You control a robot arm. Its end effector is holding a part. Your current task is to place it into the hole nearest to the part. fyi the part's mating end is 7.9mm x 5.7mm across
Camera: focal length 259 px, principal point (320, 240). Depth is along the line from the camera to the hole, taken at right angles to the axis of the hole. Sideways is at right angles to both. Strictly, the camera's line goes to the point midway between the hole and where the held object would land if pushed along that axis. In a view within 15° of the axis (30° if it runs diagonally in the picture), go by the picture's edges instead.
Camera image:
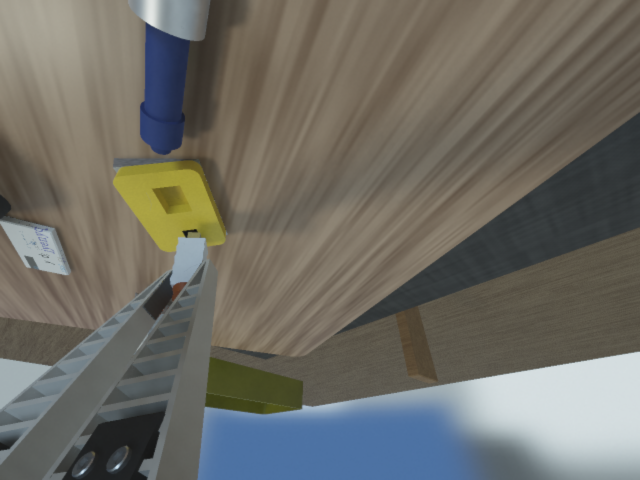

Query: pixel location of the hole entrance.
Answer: (192, 235)
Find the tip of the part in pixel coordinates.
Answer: (195, 236)
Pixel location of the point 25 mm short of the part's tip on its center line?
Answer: (188, 279)
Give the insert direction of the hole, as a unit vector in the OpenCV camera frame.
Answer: [-0.21, -0.74, 0.63]
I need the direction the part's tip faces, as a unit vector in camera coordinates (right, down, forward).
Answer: [-0.14, -0.83, 0.55]
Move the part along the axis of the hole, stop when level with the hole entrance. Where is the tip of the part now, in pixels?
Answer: (195, 235)
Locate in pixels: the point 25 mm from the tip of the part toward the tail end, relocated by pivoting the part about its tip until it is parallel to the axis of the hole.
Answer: (190, 275)
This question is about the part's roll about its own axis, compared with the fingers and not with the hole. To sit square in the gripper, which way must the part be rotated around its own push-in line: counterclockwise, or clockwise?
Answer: It must be rotated counterclockwise, by 30 degrees.
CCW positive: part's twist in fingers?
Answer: -30°
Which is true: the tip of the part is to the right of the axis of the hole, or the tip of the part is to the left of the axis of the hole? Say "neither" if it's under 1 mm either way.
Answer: right
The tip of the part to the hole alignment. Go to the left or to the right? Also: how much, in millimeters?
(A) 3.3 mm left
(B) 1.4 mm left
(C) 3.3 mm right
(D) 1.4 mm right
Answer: B
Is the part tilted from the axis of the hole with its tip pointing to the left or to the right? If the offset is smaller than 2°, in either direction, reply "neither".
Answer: neither
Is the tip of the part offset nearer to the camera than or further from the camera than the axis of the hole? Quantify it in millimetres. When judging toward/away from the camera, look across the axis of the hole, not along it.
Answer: nearer, 0.7 mm
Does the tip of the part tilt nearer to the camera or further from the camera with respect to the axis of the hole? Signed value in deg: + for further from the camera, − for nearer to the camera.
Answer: -8
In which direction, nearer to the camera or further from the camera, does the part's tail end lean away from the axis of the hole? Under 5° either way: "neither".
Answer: further
